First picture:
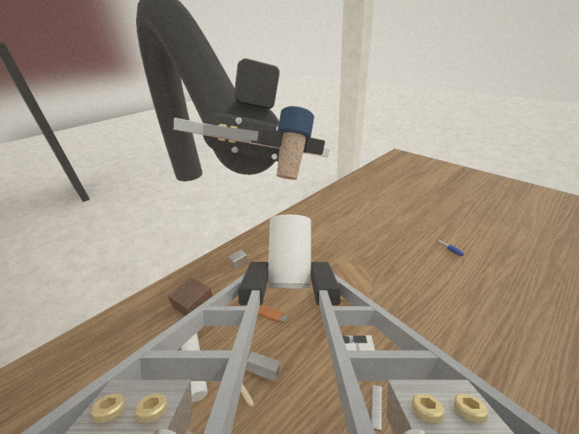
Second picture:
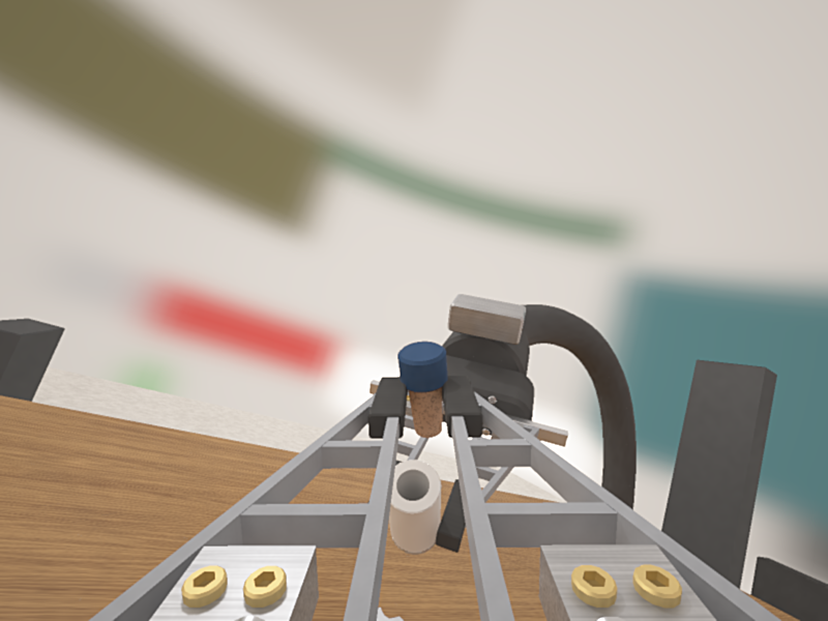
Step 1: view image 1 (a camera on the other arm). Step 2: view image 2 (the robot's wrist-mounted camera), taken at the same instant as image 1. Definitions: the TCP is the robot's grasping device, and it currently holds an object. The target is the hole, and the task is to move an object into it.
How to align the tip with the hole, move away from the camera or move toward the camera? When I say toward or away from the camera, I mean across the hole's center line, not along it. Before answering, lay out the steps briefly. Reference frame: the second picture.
The second picture: tip at (428, 428), hole at (412, 484)
The first picture: tip at (286, 177), hole at (290, 219)
Let g be the gap along the axis, d the offset away from the second picture's camera, and s the offset to the right in the second picture
s ≈ 6.5 mm
In the second picture it looks 18.6 mm out along the axis: 0.49 g + 0.87 d - 0.04 s = 18.6
In the first picture it looks 20.7 mm out along the axis: 0.97 g + 0.23 d + 0.08 s = 20.7
Solving: g = 18.1 mm, d = 11.5 mm
So: toward
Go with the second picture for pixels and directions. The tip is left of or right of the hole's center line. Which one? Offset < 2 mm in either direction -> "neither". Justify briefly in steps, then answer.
Tip at (428, 428), hole at (412, 484)
Gap along the axis ≈ 18.1 mm
Pushed straight in, it lands at (428, 456)
Its miss has a component of 16.9 px right
Scale that way ≈ 2.59 px/mm
Offset = 16.9 / 2.59 = 6.5 mm
So: right
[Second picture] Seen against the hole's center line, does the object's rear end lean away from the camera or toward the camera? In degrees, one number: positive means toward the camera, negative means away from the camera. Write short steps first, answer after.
If it were straight, the object would be seen about 36° from end-on
It's seen about 52° from end-on
Its rear end leans 52 - 36 = 16° away from the camera, so its tip points toward the camera
So: -16
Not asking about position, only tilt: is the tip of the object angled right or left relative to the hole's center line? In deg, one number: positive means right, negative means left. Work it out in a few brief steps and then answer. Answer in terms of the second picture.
Tip at (428, 428)
30 mm back along its center line: (421, 357)
If it were straight, that would be at (428, 372)
The difference has a component of 5.4 px left
At about 2.99 px/mm, that's 5.4 / 2.99 = 1.8 mm
Its rear end leans asin(1.8 / 30) = 3° that way, so its tip points right
So: 3
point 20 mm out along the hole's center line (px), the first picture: (291, 183)
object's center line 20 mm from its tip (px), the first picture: (293, 137)
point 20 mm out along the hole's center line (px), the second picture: (411, 453)
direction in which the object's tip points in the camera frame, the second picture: [0.09, 0.93, 0.36]
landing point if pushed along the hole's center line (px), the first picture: (285, 213)
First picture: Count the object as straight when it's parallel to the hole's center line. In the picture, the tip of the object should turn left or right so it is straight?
right
